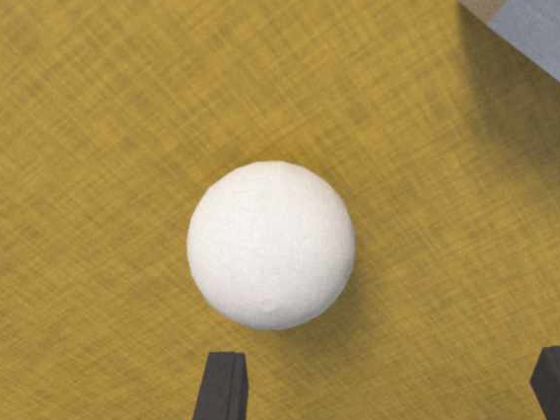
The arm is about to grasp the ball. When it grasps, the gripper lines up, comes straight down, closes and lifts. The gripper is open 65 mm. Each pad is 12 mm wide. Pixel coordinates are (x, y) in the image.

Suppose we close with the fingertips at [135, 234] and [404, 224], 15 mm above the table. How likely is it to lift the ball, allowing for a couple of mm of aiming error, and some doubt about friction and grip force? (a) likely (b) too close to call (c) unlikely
a
